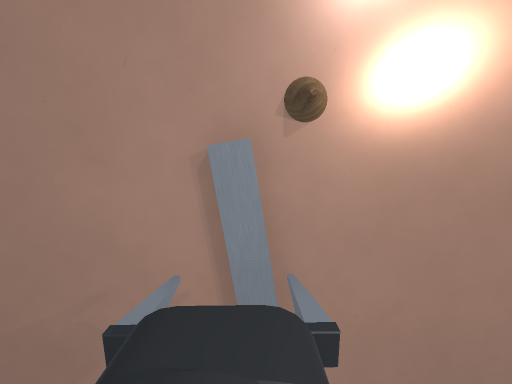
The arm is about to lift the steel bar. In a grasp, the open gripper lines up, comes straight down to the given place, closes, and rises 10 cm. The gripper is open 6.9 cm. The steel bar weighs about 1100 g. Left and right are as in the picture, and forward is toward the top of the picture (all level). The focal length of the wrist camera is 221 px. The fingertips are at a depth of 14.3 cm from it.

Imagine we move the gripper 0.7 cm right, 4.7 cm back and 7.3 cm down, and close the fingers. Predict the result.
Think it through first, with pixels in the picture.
Open fingertips: (213, 281) and (282, 280)
Their height above the table: 0.9 cm
Way in: clear.
The fingers overlap it by 1.0 cm from their tips.
Width at the pads: 3.9 cm
Once gripped, the pads press on it about 5° from head-on.
Weight: about 1100 g
Center of mass: (247, 240), 4.4 cm horizontally from the middle of where it's gripped
That's more twist than the pads can resist.
Answer: It swings in the fingers, since they grip too far from its center of mass.

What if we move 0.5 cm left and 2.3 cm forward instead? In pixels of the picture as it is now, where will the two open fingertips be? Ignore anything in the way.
(170, 244) and (280, 243)

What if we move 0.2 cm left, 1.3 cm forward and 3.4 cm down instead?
(191, 239) and (279, 238)

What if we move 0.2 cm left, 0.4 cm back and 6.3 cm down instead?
(200, 244) and (274, 244)

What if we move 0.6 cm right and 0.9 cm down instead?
(193, 270) and (293, 269)
